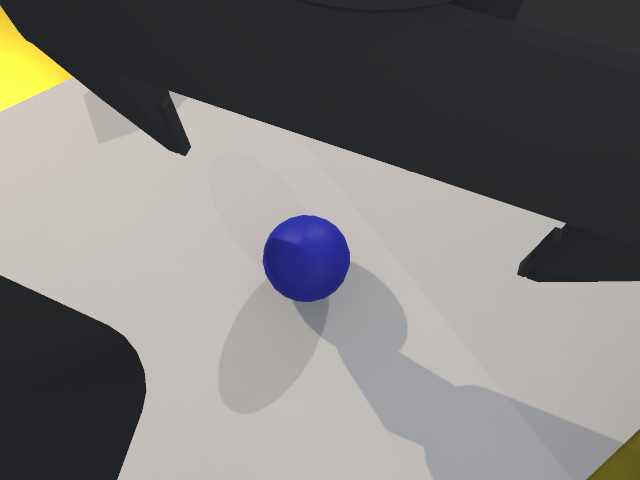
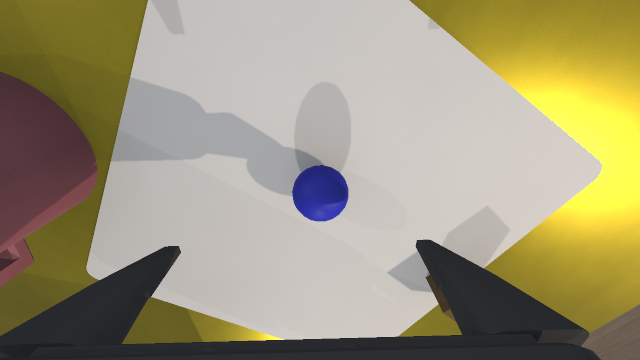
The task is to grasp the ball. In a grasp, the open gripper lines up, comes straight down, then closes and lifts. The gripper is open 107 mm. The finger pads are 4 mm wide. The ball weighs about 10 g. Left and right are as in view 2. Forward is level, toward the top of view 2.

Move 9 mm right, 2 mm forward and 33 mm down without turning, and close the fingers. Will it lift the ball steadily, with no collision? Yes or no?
Yes

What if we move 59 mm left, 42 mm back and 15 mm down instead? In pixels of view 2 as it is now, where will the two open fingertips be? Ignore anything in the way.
(111, 286) and (293, 281)
